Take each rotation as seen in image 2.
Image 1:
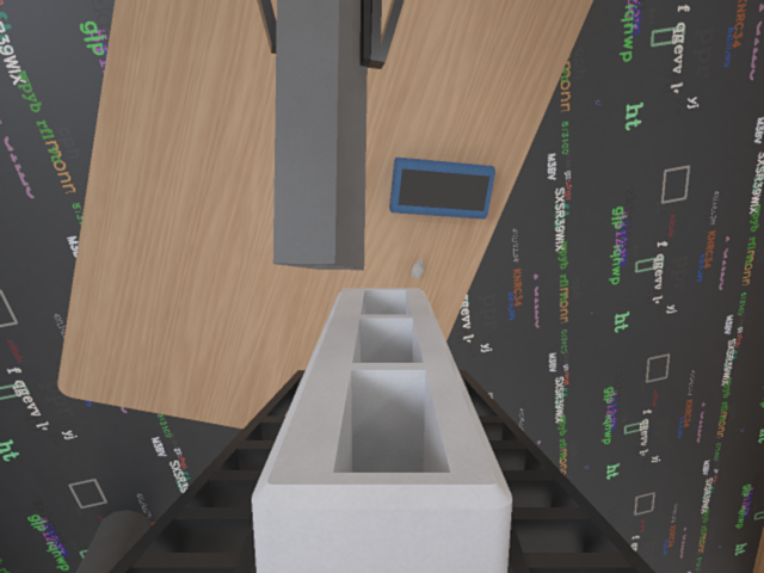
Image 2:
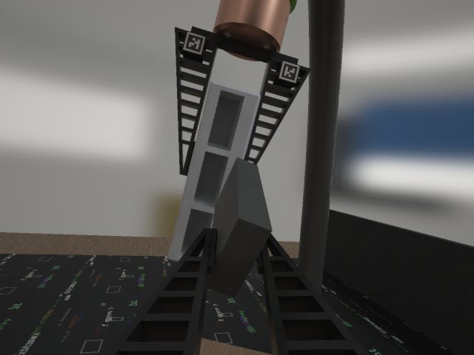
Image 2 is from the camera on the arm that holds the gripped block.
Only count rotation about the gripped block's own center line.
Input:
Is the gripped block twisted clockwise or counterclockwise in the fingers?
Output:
Clockwise

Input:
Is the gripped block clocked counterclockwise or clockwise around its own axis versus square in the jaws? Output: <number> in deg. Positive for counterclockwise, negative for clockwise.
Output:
-24

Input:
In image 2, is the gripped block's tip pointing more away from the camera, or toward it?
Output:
Away
